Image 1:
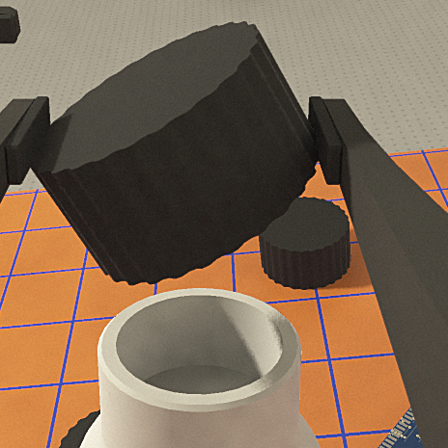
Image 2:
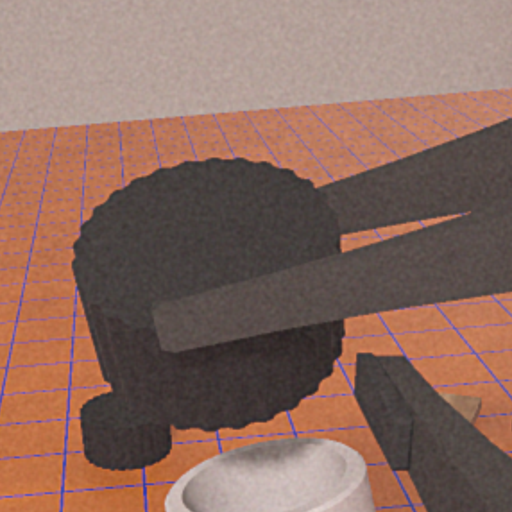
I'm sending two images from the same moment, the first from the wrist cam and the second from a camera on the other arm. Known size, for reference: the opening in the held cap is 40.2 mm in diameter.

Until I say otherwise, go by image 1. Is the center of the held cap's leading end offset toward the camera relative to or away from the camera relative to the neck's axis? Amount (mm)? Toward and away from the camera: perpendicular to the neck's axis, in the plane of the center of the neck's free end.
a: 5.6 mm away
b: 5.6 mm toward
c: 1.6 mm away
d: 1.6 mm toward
c
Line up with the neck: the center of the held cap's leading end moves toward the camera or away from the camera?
toward
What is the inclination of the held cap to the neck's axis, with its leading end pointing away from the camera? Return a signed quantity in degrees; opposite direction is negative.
3
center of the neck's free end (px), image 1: x=199, y=339
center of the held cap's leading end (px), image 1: x=207, y=197
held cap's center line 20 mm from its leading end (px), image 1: x=151, y=107
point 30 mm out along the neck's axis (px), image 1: x=199, y=195
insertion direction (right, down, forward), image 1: [0.00, 0.95, 0.31]
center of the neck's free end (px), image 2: x=263, y=479
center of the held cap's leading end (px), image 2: x=219, y=336
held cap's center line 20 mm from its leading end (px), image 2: x=205, y=253
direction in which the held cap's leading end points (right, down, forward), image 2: [0.16, 0.68, 0.71]
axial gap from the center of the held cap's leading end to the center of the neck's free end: 28.7 mm
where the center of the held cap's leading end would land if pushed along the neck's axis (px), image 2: x=253, y=478
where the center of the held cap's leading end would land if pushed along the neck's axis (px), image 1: x=207, y=334
